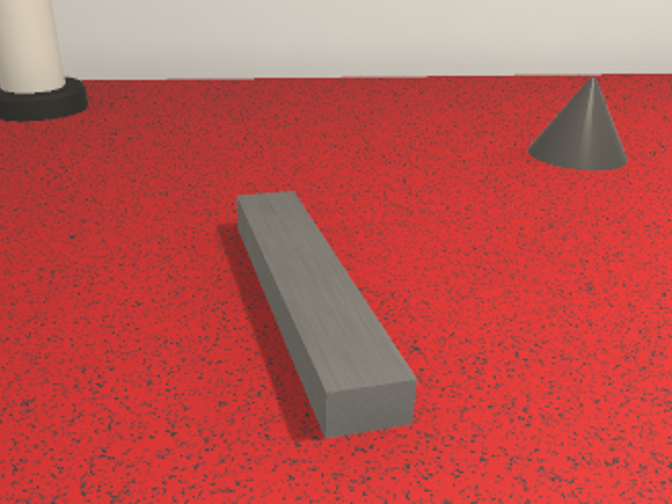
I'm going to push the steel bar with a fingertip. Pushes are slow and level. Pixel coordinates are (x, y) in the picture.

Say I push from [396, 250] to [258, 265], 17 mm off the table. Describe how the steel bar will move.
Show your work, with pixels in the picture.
In the picture, it goes mostly left.
The center of mass is at [305, 285]. Projected to the push's height, it's at [305, 274].
The push's line passes above the center of mass.
Pushing left, above the center of mass, turns it counterclockwise.
Answer: It slides, and turns counterclockwise by about 25° (seen from above).
